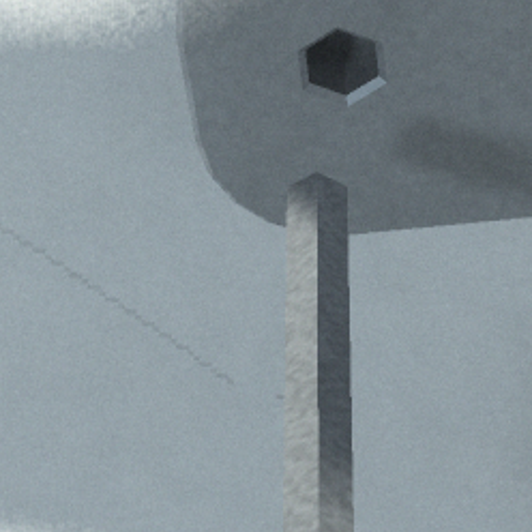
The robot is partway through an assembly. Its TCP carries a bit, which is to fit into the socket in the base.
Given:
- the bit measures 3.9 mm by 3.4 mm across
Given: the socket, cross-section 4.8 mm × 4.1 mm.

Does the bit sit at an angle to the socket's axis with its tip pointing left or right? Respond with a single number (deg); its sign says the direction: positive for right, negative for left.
1
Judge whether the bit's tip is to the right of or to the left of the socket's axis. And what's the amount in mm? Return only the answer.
Left, 1.7 mm
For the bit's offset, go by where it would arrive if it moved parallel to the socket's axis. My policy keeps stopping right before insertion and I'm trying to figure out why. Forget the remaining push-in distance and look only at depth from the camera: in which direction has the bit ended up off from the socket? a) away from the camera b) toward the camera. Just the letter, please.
a
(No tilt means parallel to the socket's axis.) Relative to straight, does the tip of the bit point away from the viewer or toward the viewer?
away
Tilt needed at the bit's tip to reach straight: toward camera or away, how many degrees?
Toward, 4°
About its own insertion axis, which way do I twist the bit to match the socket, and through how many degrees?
Counterclockwise, through 6 degrees.
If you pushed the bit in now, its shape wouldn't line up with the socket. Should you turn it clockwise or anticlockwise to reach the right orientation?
Turn it anticlockwise.
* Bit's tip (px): (317, 198)
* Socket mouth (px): (342, 67)
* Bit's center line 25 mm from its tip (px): (318, 485)
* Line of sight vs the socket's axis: 36°
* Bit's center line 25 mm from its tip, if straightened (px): (325, 509)
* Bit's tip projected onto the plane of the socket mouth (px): (314, 105)
